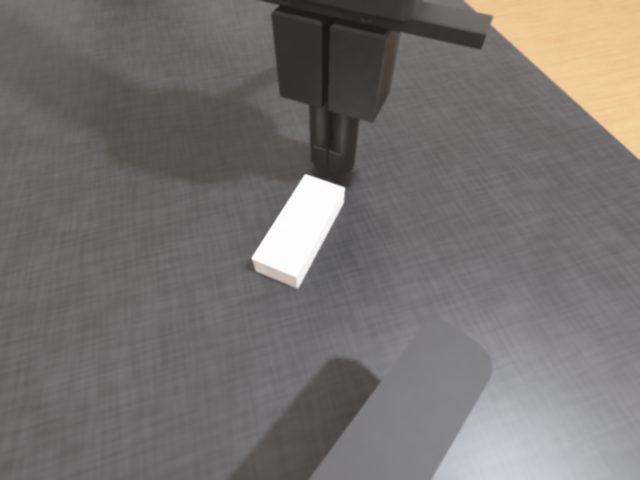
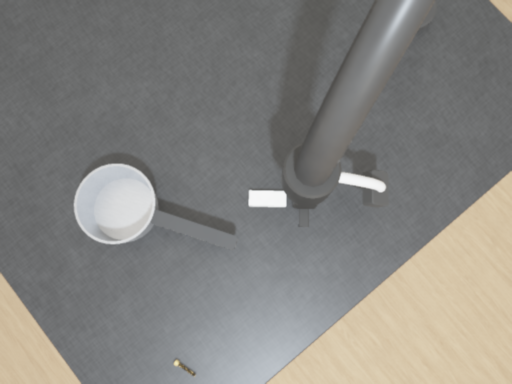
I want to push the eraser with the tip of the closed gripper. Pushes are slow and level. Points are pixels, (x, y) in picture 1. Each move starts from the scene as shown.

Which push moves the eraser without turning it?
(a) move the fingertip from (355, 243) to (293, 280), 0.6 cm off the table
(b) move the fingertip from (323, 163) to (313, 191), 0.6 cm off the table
(b)

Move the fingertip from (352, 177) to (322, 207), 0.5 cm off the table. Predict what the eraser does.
It slides along with almost no turn.

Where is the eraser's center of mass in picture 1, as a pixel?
(301, 228)

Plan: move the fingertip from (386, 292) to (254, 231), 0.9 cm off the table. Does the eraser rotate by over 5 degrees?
Yes.

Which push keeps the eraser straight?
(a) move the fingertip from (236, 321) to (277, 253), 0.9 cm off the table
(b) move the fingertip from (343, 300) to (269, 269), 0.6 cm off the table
(a)

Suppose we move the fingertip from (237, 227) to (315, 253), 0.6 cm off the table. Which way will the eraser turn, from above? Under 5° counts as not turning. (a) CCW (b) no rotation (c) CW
a

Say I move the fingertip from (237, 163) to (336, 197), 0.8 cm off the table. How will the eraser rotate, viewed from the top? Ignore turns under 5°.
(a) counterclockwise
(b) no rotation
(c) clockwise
c

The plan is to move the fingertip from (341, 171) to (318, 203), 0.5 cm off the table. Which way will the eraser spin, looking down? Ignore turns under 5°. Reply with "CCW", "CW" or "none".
none

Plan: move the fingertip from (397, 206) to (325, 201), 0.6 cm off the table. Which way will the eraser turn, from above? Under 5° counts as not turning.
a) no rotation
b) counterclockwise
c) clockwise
b

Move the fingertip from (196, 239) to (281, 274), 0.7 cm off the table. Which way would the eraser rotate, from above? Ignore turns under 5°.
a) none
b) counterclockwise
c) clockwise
b

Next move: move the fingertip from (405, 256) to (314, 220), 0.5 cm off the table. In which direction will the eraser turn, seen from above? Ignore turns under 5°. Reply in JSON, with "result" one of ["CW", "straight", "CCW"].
{"result": "CCW"}

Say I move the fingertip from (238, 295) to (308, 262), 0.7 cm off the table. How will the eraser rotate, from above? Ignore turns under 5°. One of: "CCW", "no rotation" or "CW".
CCW

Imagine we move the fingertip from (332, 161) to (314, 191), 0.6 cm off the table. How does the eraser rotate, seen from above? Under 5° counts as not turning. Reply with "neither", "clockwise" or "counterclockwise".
neither

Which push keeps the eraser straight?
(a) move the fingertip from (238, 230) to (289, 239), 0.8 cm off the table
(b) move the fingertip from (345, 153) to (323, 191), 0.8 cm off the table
(b)

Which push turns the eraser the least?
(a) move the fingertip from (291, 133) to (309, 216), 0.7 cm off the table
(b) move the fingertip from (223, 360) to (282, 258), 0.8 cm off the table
(b)
